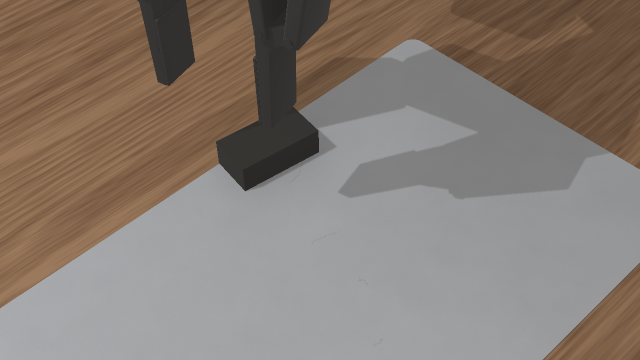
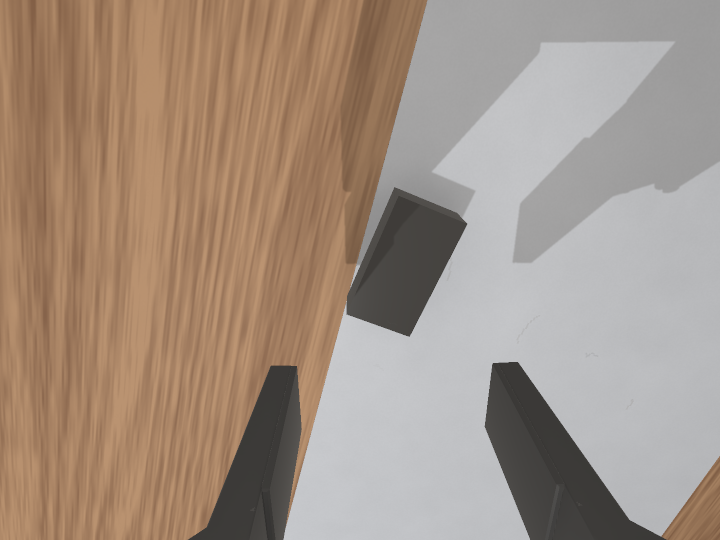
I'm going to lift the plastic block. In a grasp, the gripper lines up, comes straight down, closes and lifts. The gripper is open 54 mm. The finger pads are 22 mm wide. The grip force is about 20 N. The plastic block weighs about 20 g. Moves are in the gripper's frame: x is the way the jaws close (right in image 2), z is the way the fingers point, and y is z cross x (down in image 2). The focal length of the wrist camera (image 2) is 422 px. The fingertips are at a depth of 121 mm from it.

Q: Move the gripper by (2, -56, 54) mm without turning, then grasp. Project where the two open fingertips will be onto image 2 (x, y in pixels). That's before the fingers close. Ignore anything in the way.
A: (314, 172) and (464, 170)

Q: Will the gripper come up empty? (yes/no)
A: yes
